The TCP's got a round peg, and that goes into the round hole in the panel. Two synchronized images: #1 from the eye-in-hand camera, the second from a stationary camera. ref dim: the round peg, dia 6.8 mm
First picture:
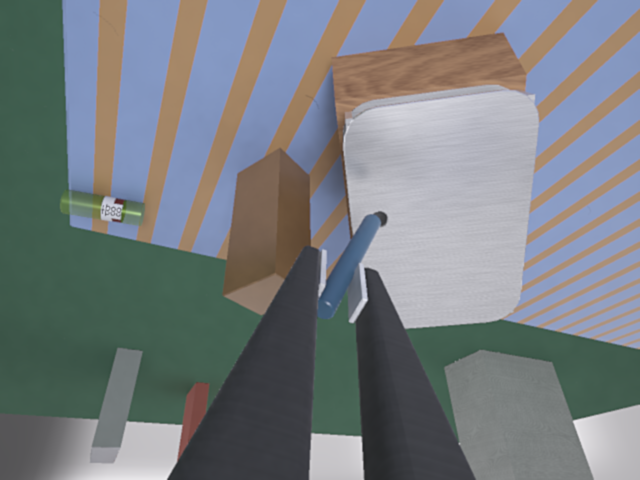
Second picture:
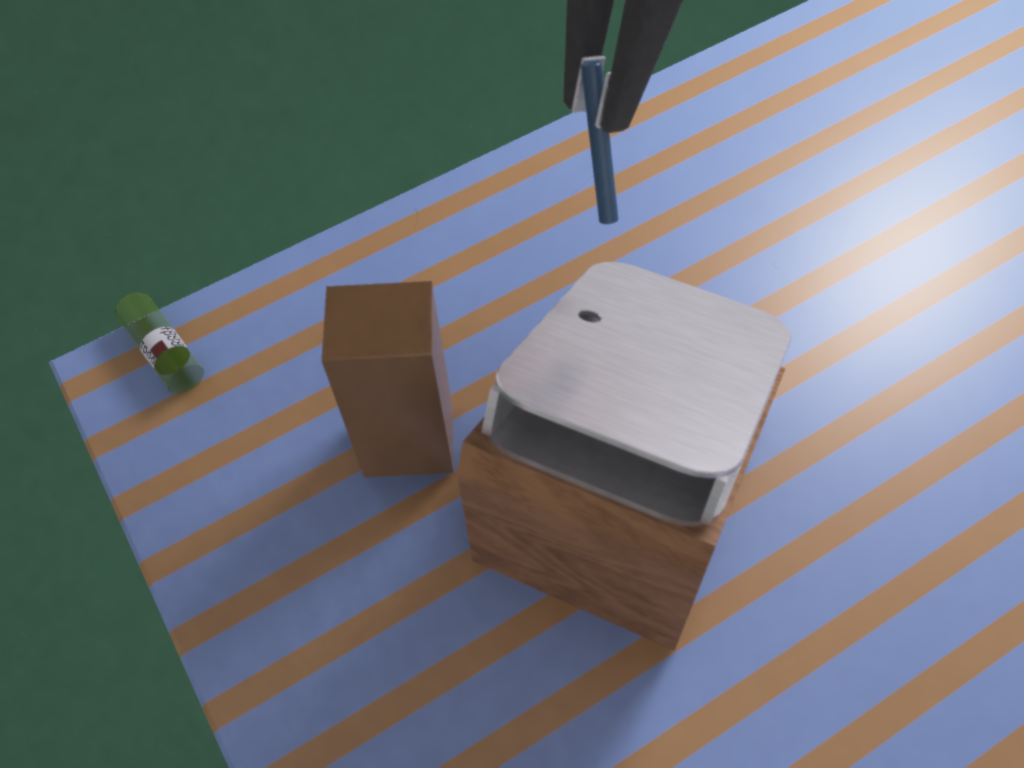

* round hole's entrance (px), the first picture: x=379, y=220
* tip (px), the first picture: x=372, y=221
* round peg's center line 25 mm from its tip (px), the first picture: x=352, y=256
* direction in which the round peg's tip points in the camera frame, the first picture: [0.36, -0.50, 0.79]
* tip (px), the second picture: x=608, y=221
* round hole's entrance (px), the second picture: x=589, y=315
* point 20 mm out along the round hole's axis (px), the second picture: x=602, y=264
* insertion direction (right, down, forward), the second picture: [-0.17, 0.82, 0.55]
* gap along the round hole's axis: 30 mm
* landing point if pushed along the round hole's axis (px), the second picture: x=589, y=296
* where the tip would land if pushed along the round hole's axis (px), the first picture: x=367, y=194

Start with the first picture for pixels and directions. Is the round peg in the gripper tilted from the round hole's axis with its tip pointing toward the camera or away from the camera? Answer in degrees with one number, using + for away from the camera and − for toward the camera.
0

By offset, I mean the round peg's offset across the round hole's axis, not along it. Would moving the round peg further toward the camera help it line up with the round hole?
No

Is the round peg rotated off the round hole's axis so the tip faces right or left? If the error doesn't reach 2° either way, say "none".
right

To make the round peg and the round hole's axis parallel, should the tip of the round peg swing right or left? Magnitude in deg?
19° left
